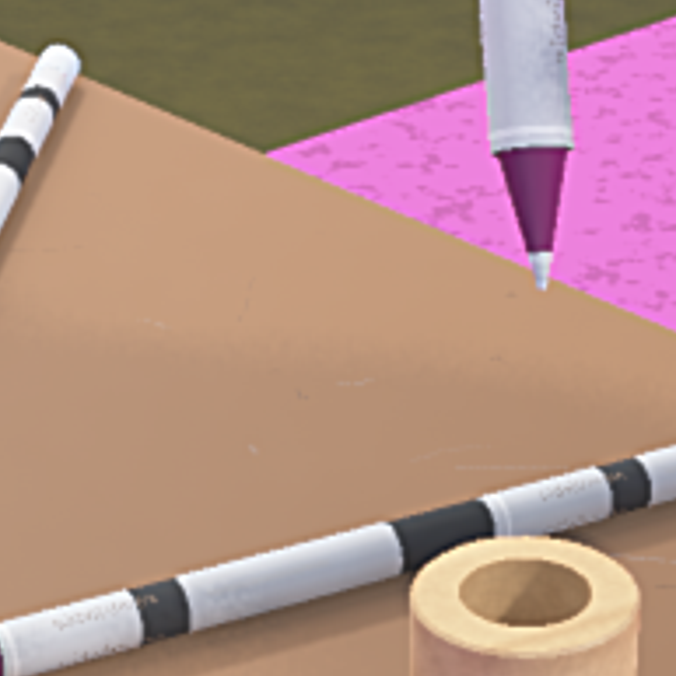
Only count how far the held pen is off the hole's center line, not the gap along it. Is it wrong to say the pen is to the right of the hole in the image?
No

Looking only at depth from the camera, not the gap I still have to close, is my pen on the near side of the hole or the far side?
It's on the far side.

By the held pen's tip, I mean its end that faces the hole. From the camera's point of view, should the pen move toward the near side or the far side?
Toward the near side.

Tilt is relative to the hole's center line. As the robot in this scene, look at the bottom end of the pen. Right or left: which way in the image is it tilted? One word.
right

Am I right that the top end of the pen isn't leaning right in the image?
Yes

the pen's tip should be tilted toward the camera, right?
no

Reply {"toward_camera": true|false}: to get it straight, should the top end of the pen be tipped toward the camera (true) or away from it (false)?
{"toward_camera": true}
